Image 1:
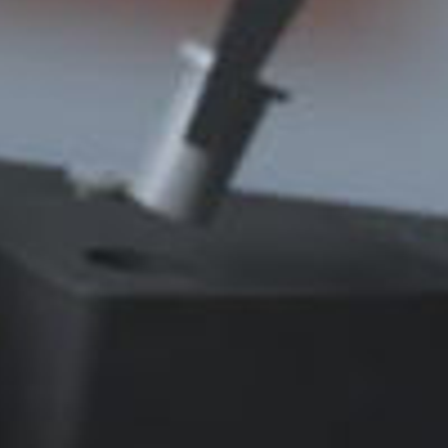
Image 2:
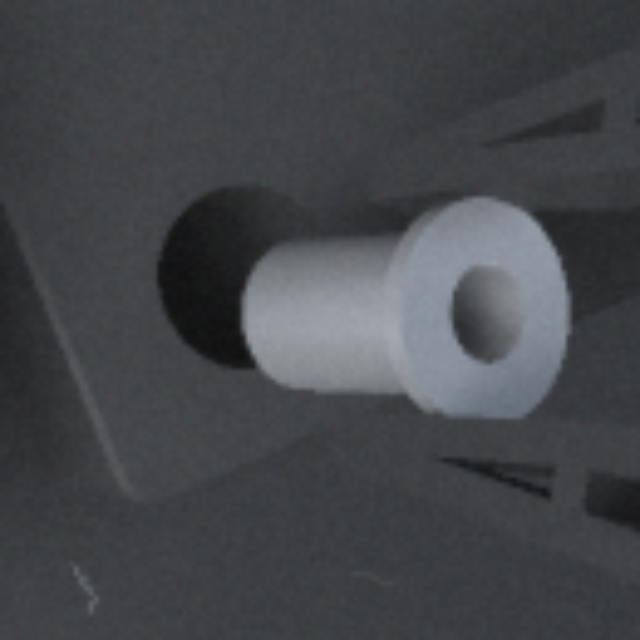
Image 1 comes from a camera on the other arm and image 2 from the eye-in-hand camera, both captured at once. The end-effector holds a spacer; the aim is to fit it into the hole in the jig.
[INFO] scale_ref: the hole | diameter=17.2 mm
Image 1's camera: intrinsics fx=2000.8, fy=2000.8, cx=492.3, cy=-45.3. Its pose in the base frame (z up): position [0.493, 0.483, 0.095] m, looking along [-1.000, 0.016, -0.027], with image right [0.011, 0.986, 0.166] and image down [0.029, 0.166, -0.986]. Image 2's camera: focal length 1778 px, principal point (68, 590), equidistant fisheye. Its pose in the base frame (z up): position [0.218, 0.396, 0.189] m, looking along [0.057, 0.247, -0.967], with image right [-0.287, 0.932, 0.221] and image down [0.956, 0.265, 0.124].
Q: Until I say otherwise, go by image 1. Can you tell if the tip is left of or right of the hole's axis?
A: right

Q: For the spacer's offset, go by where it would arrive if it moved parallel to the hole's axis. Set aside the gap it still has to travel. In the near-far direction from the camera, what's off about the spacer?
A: It's too near the camera.

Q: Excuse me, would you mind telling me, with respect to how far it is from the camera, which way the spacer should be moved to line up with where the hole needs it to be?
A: Farther from the camera

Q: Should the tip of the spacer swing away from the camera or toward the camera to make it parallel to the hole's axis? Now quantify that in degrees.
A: away, 2°

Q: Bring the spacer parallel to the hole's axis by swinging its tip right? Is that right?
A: yes

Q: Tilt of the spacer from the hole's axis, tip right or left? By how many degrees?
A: left, 17°
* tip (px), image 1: (168, 209)
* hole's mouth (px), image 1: (140, 262)
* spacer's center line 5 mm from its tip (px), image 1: (183, 178)
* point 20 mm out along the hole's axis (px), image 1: (162, 130)
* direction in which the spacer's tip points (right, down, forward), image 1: [-0.44, 0.90, -0.05]
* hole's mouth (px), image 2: (247, 277)
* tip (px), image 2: (304, 314)
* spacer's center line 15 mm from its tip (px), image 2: (417, 313)
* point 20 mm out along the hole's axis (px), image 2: (325, 266)
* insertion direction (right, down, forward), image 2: [-0.22, -0.12, 0.97]
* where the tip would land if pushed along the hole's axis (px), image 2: (270, 316)
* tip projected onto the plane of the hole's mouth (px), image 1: (159, 269)
